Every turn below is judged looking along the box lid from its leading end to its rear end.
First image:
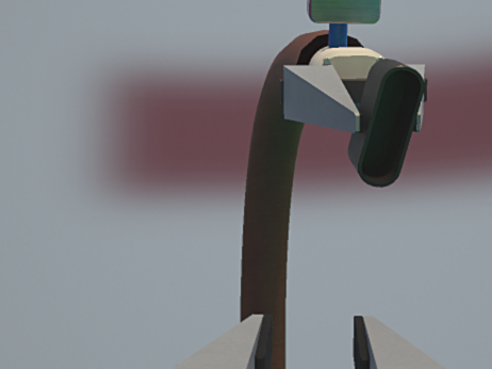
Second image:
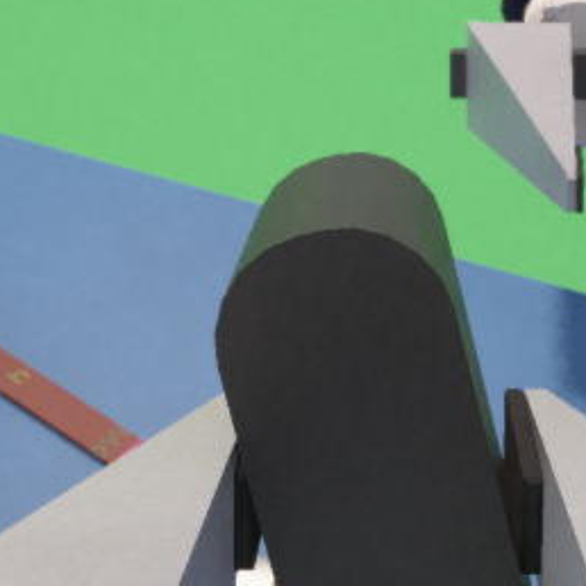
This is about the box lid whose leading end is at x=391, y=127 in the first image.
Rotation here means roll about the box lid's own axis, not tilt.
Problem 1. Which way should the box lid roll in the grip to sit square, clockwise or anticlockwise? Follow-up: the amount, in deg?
15 degrees anticlockwise
